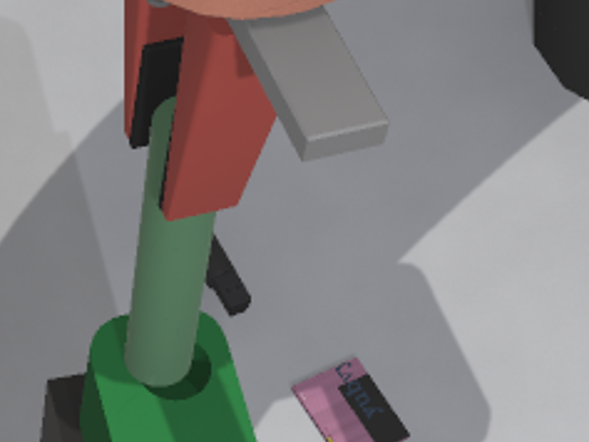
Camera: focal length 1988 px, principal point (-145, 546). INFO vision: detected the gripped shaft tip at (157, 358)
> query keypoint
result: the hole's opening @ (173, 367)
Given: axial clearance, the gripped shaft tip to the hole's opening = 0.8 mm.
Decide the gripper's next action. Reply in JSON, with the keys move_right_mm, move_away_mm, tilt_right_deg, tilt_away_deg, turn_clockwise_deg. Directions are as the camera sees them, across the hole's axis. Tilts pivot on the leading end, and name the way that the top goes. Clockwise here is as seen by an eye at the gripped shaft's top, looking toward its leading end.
{"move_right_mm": 4.1, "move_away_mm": -1.0, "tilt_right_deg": 2, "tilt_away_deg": -4, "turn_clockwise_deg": 0}
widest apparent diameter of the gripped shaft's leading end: 67 px
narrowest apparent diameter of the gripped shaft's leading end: 54 px
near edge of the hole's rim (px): (166, 399)
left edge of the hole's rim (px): (136, 360)
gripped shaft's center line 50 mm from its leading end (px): (176, 226)
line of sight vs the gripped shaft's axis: 35.3°
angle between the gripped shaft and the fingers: 2.8°
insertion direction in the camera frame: [0.03, 0.42, 0.91]
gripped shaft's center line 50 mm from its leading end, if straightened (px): (182, 241)
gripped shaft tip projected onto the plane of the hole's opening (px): (157, 360)
